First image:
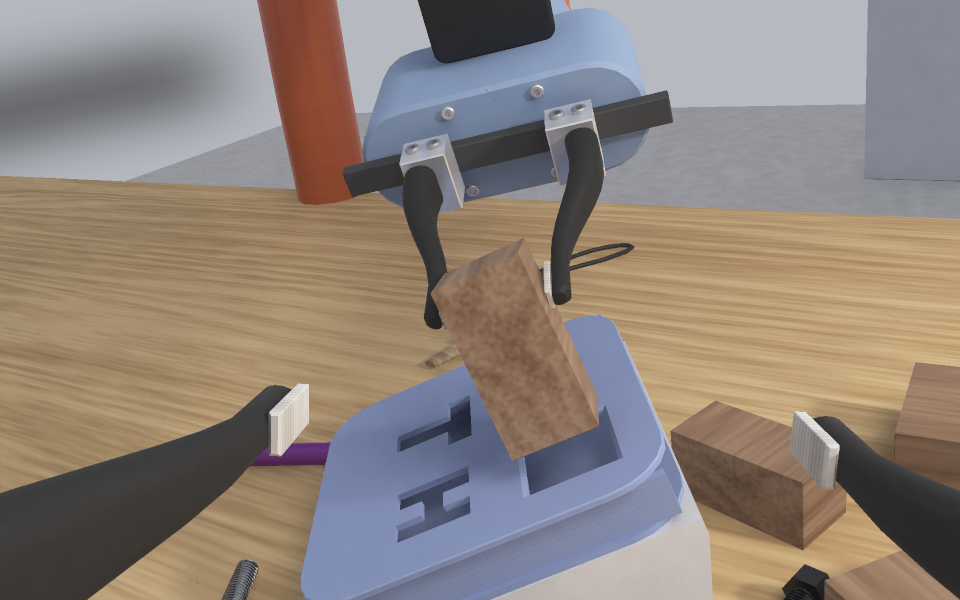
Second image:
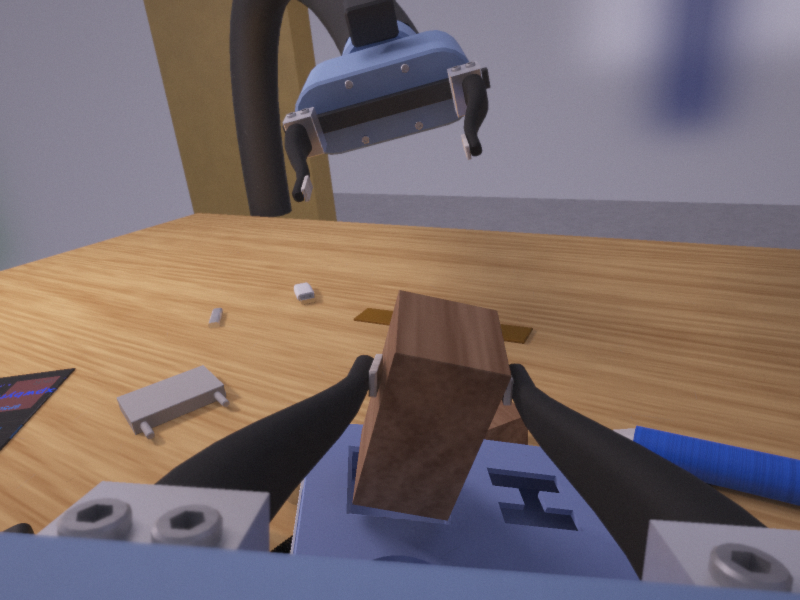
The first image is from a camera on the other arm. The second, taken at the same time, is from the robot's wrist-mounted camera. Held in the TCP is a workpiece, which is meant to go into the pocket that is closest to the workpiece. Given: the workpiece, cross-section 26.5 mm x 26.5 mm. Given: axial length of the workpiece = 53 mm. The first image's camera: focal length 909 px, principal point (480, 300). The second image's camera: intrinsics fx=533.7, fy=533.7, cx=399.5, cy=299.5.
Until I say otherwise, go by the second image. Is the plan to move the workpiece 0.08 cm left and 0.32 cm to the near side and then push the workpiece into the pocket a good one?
No. That move goes the wrong way. Tilt the workpiece's rear end 3 degrees left and 11 degrees to the far side, pivoting on its tip. Roll it 4 degrees counterclockwise, as seen from its rear end. Shift the workpiece 0.08 cm left and 0.32 cm to the far side. Then slide it straight in.

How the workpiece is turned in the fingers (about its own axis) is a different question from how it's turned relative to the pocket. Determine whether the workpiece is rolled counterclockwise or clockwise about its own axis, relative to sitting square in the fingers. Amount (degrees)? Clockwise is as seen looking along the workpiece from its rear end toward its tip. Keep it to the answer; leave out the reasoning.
counterclockwise, 2 degrees

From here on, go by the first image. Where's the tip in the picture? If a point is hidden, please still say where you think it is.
(556, 427)

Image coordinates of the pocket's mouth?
(566, 449)

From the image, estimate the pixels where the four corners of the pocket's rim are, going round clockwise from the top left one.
(520, 442), (601, 408), (617, 456), (527, 493)

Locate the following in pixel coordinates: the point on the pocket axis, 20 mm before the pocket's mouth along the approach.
(539, 394)

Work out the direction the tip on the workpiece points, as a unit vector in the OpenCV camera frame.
[0.43, 0.89, 0.16]

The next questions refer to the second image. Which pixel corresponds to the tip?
(401, 473)

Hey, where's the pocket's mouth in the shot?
(396, 482)

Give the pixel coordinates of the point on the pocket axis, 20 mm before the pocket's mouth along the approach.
(410, 427)

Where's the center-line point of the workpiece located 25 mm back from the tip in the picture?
(422, 412)

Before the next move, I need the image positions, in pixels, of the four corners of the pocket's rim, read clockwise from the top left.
(352, 448), (434, 458), (446, 520), (351, 510)

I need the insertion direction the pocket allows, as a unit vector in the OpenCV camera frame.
[-0.20, 0.92, 0.35]

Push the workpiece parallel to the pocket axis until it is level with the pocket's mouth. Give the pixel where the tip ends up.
(397, 490)

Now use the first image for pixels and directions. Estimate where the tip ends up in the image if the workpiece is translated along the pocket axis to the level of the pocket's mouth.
(564, 443)

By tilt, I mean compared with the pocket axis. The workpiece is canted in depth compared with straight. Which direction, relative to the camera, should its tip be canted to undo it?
Away from the camera

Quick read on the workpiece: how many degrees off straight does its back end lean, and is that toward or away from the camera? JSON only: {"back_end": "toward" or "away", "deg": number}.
{"back_end": "away", "deg": 12}
